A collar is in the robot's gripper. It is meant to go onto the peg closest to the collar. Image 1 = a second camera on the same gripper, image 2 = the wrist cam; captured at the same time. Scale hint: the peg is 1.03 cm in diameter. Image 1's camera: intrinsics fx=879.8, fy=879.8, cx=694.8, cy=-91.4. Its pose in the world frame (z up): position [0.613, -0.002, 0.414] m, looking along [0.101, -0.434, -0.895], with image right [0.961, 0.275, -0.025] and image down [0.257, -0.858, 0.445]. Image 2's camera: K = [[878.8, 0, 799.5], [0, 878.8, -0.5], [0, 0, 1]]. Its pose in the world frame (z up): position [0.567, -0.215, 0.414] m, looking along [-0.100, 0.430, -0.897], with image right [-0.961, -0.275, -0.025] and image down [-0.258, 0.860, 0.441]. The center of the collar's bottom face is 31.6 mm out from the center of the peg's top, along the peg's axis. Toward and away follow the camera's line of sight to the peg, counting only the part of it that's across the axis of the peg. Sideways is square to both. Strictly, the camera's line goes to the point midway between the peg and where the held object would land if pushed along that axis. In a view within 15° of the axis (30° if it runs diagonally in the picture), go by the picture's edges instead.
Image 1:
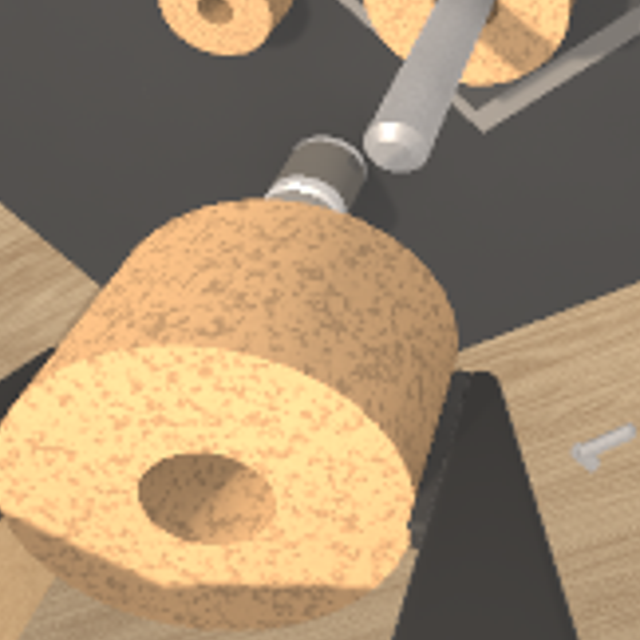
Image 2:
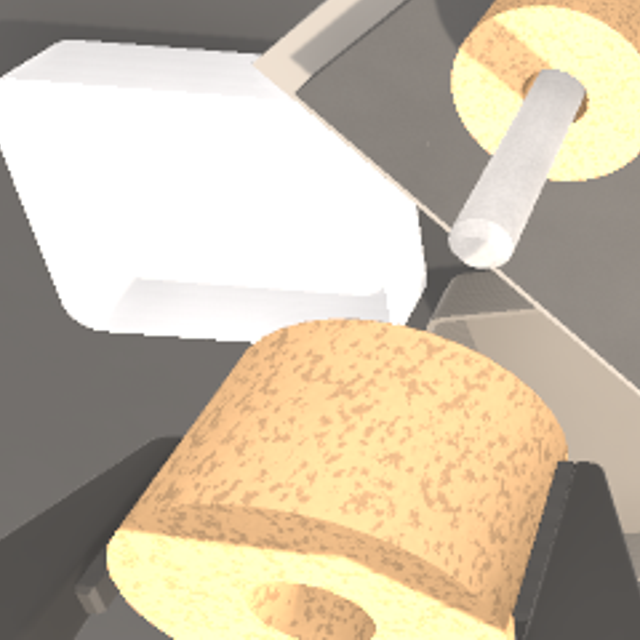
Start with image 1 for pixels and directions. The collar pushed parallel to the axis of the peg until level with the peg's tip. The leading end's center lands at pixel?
[377, 157]

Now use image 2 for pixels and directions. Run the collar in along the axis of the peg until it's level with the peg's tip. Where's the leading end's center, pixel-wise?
[490, 251]

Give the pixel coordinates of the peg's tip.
[476, 252]

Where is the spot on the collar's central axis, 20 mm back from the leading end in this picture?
[315, 606]

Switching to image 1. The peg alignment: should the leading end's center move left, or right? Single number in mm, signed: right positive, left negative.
1.9

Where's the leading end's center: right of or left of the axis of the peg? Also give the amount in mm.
Left, 1.9 mm

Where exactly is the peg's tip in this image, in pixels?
[391, 156]

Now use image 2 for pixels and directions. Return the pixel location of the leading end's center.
[404, 428]

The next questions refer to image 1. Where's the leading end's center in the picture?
[288, 334]

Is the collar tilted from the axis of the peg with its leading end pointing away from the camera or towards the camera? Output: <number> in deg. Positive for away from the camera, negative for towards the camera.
6

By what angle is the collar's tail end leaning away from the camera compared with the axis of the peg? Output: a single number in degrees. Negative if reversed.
-6

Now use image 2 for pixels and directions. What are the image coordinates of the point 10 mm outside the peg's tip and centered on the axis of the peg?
[452, 300]

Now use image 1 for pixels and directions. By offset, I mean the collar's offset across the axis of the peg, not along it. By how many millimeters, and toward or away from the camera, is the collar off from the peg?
1.3 mm away from the camera.

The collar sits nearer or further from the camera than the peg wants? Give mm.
Further, 1.3 mm.
